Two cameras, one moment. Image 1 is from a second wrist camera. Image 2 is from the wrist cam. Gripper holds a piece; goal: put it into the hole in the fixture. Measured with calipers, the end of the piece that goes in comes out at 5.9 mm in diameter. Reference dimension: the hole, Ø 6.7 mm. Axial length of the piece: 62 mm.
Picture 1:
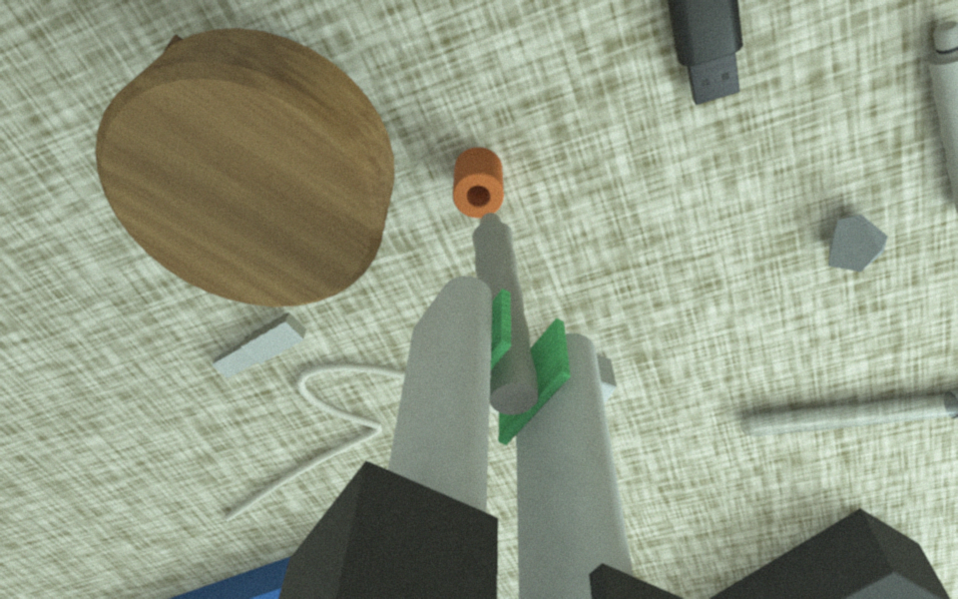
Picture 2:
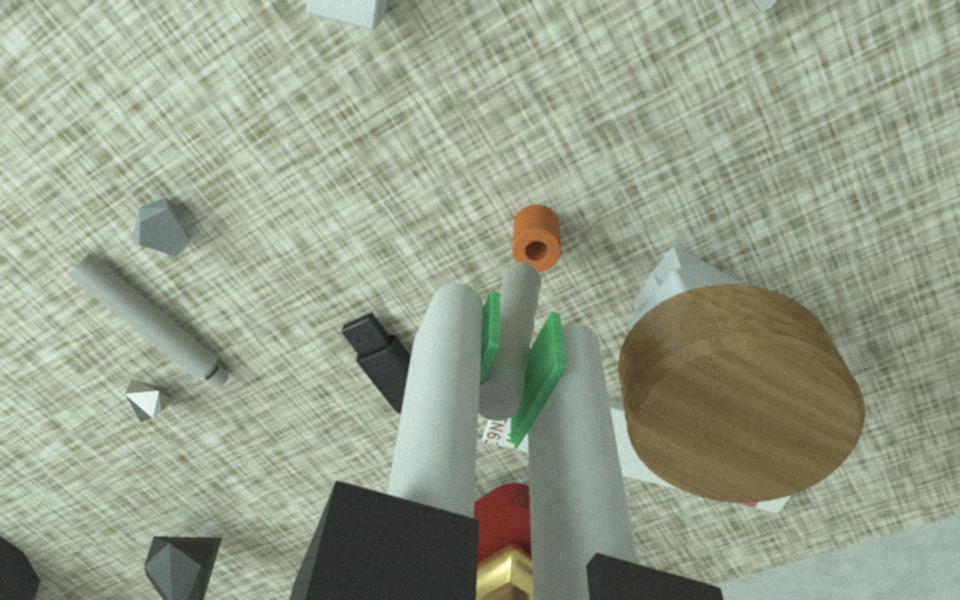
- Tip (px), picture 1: (490, 219)
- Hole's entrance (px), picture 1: (478, 196)
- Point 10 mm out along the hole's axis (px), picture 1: (477, 214)
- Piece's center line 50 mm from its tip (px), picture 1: (508, 354)
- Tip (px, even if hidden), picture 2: (524, 269)
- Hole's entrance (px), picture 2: (536, 251)
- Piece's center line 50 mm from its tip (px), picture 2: (503, 367)
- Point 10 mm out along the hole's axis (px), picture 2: (536, 268)
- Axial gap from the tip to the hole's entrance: 11.2 mm
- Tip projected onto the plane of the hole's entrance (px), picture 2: (525, 250)
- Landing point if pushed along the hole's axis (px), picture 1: (489, 199)

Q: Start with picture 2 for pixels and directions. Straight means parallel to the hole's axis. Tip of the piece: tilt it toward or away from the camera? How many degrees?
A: Toward, 5°

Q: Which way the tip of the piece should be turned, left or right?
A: It should be turned to the left.

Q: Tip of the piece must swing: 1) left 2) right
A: 1

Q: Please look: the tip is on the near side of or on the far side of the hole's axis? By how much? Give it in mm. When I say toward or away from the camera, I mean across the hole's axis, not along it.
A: Near side, 0.5 mm
